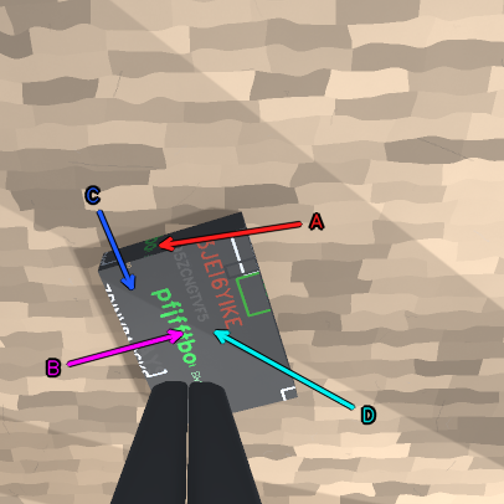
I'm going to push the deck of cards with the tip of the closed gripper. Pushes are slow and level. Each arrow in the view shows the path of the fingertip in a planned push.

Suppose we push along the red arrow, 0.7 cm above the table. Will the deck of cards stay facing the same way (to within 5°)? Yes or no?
No

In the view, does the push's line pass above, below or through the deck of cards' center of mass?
Above it

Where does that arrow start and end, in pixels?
From [299, 224] to [161, 245]
